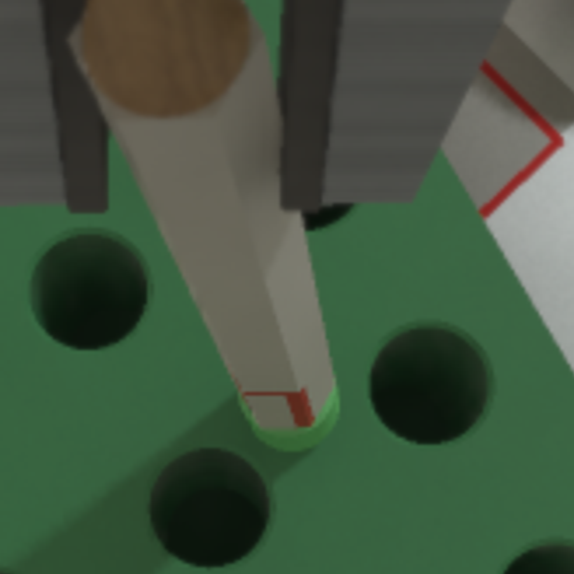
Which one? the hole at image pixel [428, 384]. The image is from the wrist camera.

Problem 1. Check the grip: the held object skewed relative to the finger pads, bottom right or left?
right

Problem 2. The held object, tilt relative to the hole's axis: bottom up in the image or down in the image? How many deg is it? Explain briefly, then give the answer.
Bottom at (292, 406)
50 mm back along its center line: (251, 286)
If it were straight, that would be at (307, 304)
The difference has a component of 19.5 px up in the image
At about 12.82 px/mm, that's 19.5 / 12.82 = 1.5 mm
Its top leans asin(1.5 / 50) = 2° that way, so its bottom points down in the image
Answer: down, 2°

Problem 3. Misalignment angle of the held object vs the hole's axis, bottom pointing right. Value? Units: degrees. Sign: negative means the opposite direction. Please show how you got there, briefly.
Bottom at (292, 406)
50 mm back along its center line: (251, 286)
If it were straight, that would be at (307, 304)
The difference has a component of 56.3 px left
At about 13.08 px/mm, that's 56.3 / 13.08 = 4.3 mm
Its top leans asin(4.3 / 50) = 5° that way, so its bottom points right
Answer: 5

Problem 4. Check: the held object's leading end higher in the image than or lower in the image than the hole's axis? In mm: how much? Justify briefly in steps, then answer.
Bottom at (292, 406), hole at (428, 384)
Gap along the axis ≈ 0.5 mm
Pushed straight in, it lands at (292, 407)
Its miss has a component of 22.7 px down in the image
Scale that way ≈ 9.43 px/mm
Offset = 22.7 / 9.43 = 2.4 mm
Answer: lower, 2.4 mm

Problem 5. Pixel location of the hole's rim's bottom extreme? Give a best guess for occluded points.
(429, 444)

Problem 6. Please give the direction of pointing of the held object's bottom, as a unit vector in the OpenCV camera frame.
[0.09, 0.16, 0.98]
